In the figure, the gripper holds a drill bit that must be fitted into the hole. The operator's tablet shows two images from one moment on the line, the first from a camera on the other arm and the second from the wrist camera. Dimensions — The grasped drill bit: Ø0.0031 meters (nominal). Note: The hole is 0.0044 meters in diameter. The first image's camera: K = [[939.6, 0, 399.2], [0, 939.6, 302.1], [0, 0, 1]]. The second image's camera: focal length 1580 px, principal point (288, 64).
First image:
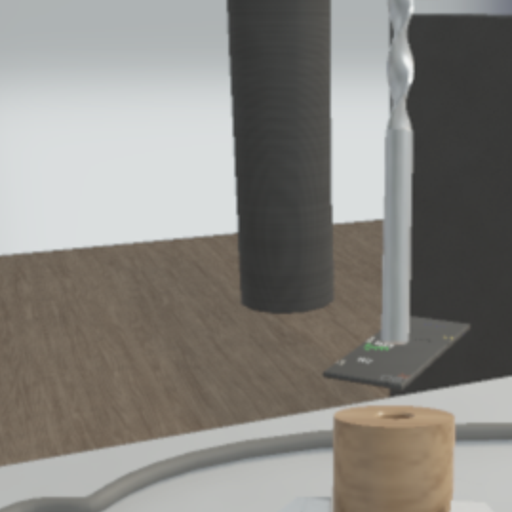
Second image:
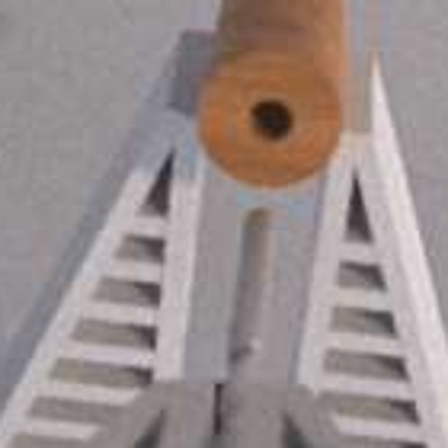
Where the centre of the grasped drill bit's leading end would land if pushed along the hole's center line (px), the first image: (393, 425)
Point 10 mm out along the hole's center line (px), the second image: (264, 163)
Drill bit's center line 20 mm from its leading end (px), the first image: (398, 167)
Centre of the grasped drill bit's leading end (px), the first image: (395, 343)
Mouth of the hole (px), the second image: (269, 121)
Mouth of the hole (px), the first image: (394, 415)
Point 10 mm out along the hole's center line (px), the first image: (395, 333)
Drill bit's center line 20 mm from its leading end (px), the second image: (247, 328)
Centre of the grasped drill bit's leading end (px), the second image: (260, 220)
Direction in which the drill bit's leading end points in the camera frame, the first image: [-0.02, 1.00, 0.06]
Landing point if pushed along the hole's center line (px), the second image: (265, 177)
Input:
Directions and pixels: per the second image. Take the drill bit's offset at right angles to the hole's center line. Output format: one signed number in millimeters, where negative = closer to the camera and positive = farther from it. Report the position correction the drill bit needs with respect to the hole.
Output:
-6
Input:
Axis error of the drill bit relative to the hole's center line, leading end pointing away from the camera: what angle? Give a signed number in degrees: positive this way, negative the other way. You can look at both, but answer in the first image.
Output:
0
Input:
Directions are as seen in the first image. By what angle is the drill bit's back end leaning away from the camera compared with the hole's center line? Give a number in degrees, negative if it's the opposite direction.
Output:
0
